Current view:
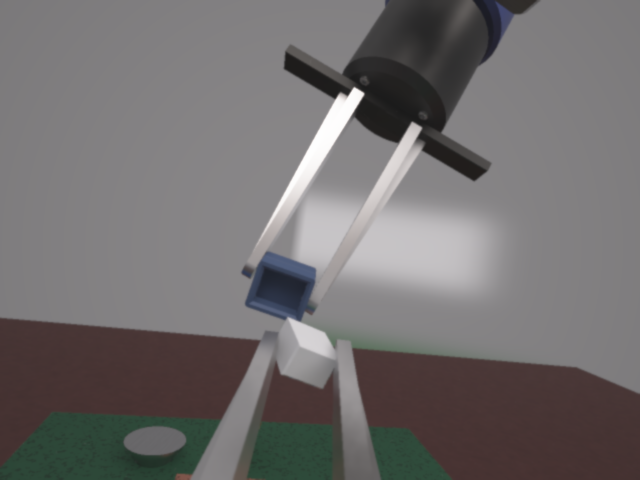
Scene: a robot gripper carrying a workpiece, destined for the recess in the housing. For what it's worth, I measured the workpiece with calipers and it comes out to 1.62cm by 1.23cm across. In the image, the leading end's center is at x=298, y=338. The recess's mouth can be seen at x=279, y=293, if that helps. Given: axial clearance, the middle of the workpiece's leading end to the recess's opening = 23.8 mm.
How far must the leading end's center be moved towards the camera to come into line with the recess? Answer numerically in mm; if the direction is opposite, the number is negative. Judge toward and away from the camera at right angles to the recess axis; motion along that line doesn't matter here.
8
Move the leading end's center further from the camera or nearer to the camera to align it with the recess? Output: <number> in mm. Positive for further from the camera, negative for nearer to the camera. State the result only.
-8
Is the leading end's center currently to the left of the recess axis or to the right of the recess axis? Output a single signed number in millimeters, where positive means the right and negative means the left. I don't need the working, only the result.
12
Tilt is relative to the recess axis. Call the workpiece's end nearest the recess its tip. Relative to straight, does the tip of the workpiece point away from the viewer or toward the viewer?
toward
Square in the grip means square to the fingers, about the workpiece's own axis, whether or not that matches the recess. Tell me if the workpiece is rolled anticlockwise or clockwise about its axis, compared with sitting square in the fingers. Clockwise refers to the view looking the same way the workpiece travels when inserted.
clockwise
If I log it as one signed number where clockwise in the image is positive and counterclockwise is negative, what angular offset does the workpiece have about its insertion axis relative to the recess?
9°
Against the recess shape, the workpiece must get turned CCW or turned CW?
CCW
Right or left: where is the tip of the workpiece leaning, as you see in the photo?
left
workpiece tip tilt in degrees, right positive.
-16
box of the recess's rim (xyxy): [252, 268, 307, 317]
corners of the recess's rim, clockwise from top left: x=264, y=268, x=307, y=284, x=295, y=317, x=252, y=302
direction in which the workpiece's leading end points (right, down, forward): [-0.26, -0.26, 0.93]
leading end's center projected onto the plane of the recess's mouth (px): x=301, y=317
